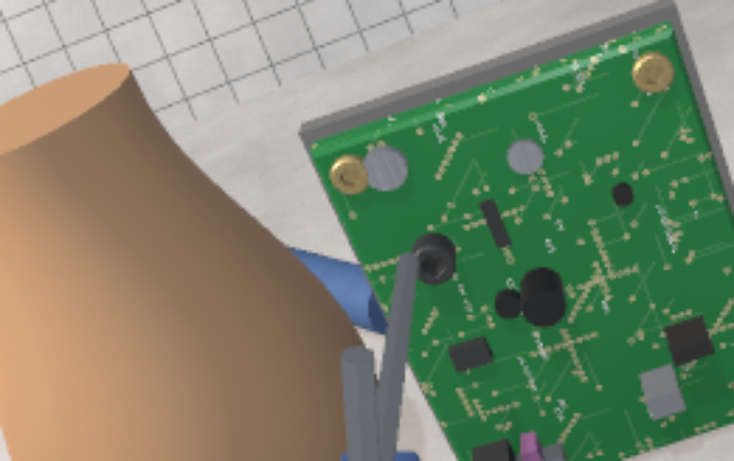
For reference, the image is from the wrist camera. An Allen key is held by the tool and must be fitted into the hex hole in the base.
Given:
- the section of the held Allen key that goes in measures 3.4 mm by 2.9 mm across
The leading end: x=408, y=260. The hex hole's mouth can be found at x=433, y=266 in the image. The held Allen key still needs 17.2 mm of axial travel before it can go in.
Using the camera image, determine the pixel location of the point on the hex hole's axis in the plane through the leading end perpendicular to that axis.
x=430, y=321
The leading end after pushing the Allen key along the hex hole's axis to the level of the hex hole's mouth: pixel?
x=413, y=209
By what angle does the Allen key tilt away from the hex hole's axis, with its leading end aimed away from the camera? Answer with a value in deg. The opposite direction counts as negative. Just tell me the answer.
3
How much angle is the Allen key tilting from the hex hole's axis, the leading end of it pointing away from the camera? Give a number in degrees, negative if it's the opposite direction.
3
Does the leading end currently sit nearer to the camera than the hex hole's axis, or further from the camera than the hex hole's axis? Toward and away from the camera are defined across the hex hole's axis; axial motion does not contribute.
Nearer
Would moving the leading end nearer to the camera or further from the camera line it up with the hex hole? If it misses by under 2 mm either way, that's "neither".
Further
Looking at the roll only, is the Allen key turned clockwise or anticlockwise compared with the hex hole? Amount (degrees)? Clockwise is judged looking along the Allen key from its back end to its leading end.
Unclear from this view: somewhere between 53° clockwise and 14° clockwise. A closer look or another angle would help.
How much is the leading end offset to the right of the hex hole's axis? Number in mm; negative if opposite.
-4
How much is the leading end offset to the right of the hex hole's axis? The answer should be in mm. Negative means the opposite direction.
-4
